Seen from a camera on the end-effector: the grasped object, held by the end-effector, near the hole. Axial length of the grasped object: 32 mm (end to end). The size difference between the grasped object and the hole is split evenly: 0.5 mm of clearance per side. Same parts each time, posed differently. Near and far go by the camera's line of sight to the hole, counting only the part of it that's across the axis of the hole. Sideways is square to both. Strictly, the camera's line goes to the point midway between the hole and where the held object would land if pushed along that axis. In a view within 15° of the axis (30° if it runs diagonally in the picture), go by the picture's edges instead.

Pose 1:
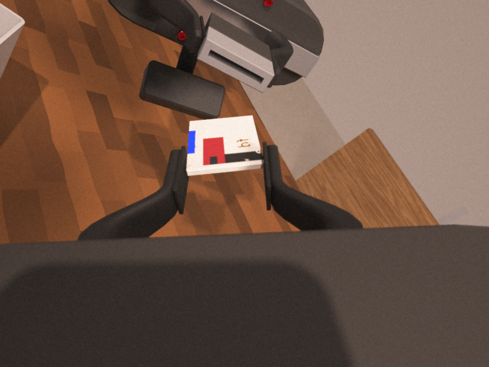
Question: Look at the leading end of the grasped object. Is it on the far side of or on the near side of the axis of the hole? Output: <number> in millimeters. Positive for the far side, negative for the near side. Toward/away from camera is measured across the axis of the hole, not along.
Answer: +11
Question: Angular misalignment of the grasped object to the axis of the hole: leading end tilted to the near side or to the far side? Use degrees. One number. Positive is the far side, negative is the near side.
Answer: +5
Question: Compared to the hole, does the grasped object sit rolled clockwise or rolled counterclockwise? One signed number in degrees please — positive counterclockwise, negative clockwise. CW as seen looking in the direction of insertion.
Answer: +32
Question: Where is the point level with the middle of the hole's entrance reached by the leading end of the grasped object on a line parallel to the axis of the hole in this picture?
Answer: (223, 92)

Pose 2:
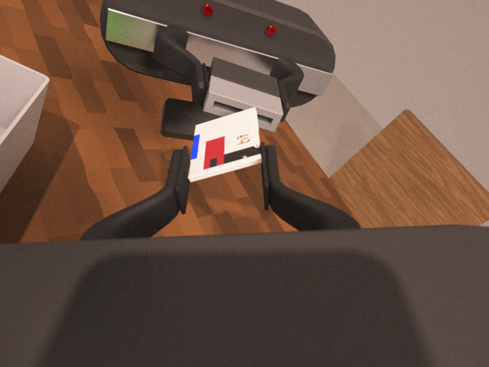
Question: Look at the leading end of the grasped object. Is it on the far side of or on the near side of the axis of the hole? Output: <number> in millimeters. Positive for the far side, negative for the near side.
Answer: -2
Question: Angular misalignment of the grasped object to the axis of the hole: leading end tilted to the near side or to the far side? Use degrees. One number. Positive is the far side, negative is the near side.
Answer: +2
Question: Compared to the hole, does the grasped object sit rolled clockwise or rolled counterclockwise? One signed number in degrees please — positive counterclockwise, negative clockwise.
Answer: +38
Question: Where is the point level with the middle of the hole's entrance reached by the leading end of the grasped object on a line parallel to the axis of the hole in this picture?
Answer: (226, 108)

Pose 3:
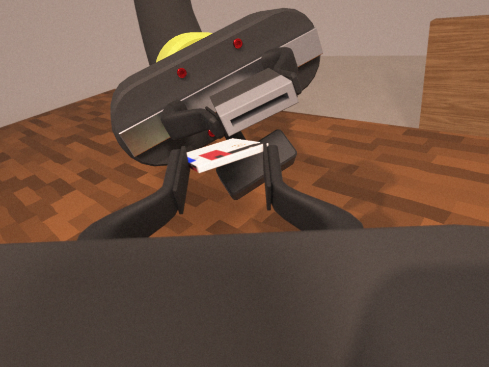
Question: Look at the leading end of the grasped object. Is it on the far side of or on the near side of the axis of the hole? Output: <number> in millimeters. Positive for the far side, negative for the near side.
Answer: +2
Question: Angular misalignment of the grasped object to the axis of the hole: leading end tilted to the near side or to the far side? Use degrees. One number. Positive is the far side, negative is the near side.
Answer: +9
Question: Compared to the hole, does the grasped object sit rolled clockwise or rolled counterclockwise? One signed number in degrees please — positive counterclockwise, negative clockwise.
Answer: -13
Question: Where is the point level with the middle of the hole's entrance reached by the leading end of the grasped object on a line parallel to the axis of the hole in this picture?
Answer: (204, 146)

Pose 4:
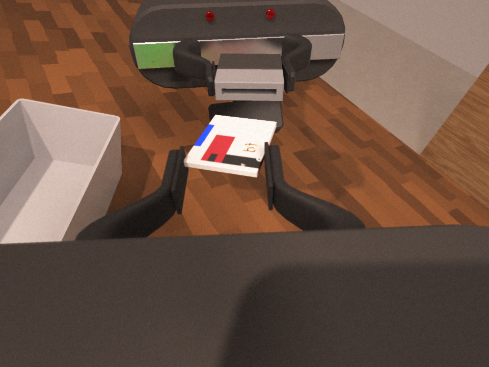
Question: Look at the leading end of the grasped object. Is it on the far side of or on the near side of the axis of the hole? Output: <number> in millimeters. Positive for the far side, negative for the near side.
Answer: -4
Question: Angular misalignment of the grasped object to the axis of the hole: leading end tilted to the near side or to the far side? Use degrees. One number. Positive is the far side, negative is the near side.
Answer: +2
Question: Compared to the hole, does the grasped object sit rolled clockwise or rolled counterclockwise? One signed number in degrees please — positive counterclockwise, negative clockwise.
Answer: +1
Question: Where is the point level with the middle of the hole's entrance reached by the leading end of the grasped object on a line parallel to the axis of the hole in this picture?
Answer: (247, 84)

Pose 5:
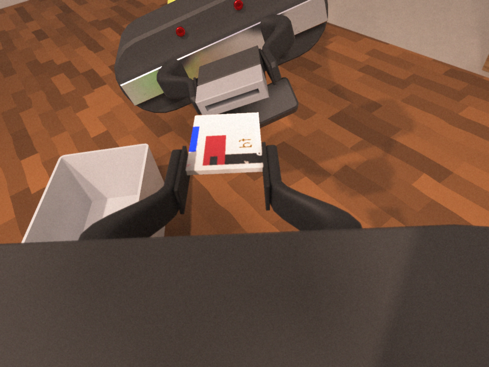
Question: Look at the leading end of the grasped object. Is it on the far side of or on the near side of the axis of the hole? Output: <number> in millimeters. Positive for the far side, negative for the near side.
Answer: -7
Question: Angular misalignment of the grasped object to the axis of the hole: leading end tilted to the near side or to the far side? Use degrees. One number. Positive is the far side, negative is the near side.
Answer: +3
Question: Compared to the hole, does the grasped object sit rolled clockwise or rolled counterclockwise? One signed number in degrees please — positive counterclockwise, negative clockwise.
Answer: -17
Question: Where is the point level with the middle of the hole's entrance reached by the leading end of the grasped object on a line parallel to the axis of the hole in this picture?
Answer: (226, 86)

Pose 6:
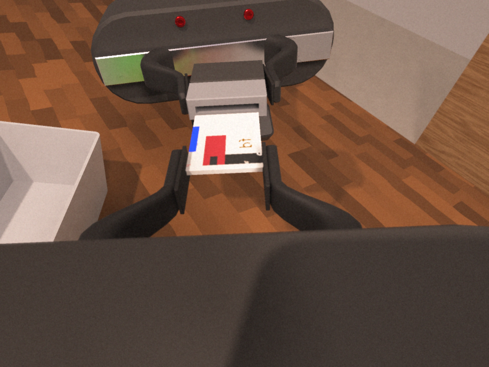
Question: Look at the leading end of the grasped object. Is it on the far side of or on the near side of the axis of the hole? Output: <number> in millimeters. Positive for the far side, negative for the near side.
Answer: 0
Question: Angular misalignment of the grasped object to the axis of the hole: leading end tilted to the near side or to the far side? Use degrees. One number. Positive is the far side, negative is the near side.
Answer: 0
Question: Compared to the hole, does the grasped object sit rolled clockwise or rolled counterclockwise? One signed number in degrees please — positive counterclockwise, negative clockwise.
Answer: 0
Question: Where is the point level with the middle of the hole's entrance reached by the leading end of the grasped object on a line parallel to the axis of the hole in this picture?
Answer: (227, 108)

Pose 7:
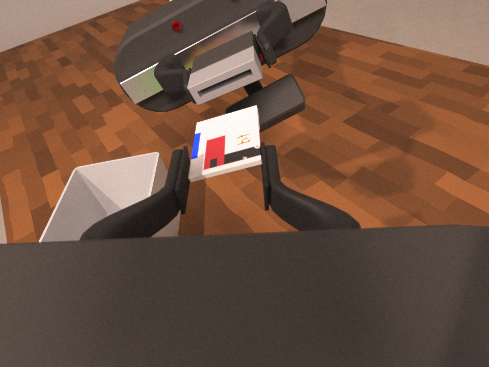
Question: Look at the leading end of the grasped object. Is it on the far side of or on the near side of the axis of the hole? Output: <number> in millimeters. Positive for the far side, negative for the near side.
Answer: +2
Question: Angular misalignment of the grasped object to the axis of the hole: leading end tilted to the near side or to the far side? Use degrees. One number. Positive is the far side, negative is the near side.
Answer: 0
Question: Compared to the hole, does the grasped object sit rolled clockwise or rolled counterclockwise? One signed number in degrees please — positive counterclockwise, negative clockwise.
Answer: -6
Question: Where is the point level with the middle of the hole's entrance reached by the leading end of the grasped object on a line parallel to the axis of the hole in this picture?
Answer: (228, 88)
